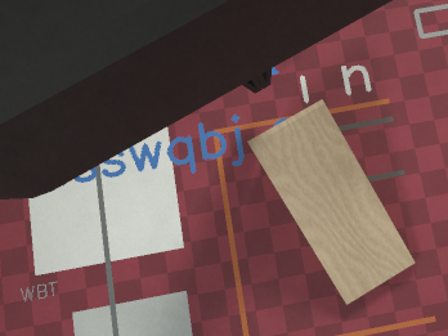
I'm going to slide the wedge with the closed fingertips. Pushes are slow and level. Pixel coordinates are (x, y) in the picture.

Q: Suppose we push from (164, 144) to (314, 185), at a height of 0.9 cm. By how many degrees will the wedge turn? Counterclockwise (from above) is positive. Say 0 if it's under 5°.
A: -17
